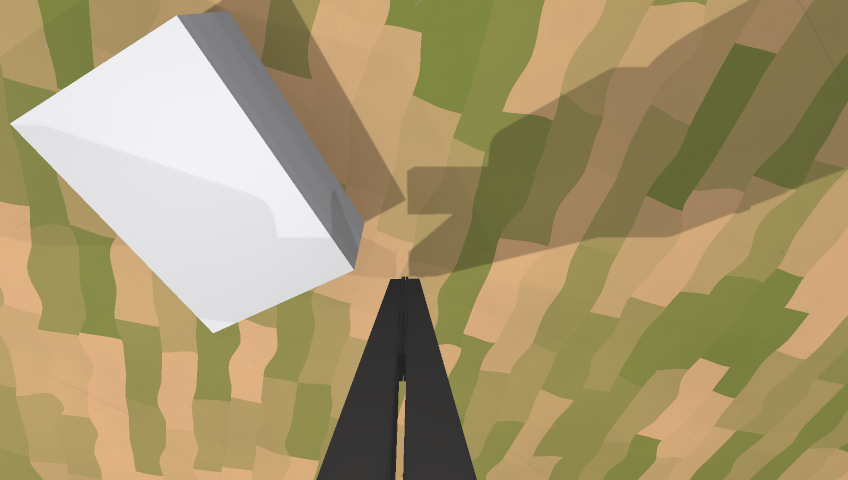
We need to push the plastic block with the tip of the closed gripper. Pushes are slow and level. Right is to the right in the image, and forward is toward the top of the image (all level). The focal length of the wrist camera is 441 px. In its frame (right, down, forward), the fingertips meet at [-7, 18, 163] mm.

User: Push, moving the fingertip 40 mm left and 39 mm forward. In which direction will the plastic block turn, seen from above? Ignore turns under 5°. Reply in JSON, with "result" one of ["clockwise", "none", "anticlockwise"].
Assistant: {"result": "anticlockwise"}
